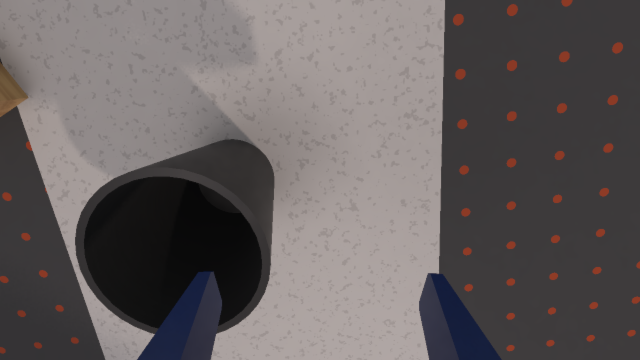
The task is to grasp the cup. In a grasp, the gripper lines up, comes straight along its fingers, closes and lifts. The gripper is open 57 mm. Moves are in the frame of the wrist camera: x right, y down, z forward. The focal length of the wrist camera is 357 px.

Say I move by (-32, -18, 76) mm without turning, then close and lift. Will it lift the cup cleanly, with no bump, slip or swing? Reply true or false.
true

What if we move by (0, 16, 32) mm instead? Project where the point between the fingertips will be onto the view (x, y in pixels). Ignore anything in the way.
(320, 305)

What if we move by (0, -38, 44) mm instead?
(320, 159)

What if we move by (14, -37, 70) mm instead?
(350, 164)
